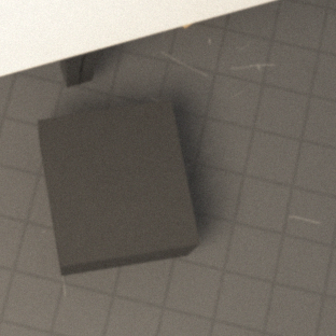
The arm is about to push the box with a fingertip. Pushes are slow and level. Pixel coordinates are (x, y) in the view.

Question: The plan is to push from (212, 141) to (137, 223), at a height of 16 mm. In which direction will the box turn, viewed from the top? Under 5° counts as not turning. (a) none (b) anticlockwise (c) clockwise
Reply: c
